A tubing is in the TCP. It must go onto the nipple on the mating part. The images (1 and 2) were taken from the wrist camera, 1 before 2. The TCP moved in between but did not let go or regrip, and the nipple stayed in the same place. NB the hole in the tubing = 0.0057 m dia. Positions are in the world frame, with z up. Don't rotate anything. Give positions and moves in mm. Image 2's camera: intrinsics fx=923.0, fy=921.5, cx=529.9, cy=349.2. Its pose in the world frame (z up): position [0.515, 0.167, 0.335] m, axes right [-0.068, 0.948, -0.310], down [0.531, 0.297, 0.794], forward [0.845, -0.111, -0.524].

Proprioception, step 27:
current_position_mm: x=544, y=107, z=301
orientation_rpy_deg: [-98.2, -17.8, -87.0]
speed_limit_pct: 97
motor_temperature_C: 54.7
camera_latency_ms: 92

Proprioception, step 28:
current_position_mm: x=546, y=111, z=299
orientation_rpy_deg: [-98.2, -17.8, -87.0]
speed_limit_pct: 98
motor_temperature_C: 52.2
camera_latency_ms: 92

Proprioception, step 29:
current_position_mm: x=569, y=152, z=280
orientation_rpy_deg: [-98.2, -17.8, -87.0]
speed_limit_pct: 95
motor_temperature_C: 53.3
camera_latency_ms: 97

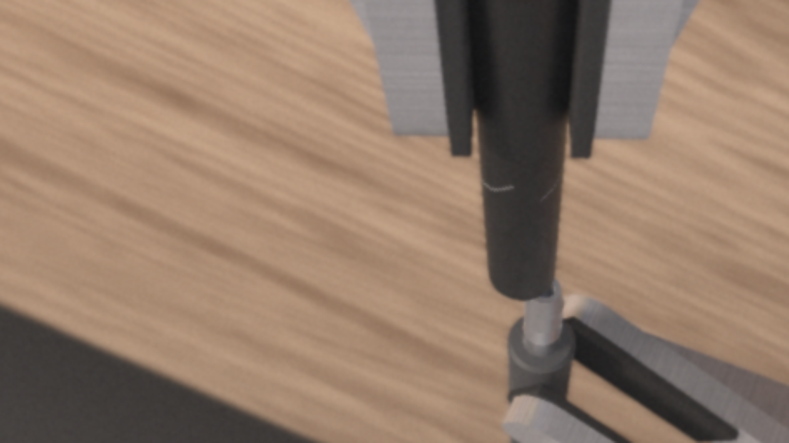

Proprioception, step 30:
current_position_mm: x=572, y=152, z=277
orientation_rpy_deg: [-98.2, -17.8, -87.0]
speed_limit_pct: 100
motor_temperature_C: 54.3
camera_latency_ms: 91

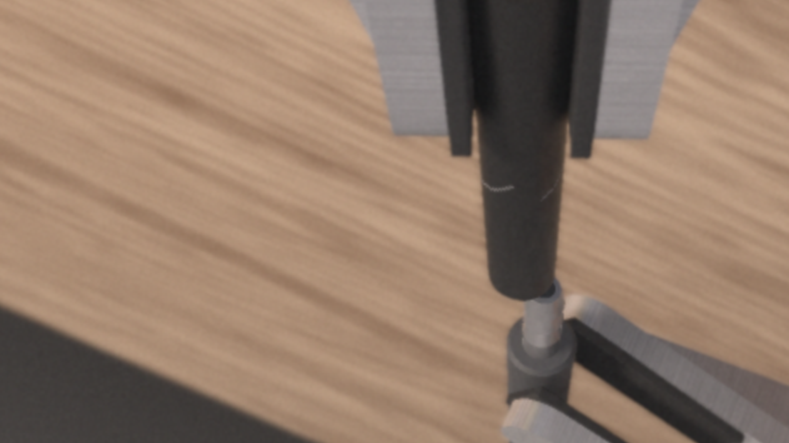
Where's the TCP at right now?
x=572, y=152, z=277
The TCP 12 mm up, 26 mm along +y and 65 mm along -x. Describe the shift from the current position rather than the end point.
x=-65, y=26, z=12
